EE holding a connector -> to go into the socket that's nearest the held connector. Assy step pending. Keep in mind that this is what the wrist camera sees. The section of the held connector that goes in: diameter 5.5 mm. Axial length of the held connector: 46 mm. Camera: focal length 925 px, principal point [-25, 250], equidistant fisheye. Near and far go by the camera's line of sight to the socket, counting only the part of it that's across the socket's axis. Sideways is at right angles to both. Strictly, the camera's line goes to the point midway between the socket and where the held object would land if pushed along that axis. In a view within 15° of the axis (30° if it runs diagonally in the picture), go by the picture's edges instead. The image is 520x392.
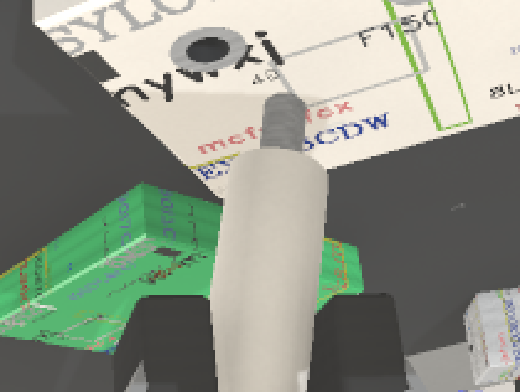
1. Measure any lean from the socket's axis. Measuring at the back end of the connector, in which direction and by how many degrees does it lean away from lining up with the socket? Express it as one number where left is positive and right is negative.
+13°
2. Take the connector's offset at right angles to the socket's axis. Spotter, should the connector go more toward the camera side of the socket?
Yes
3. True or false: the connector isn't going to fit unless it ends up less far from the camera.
True
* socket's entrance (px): [208, 50]
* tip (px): [285, 101]
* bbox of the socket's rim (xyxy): [186, 36, 230, 62]
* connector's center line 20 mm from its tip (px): [270, 241]
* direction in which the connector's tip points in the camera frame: [0.24, -0.90, 0.37]
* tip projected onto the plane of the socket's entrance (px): [276, 54]
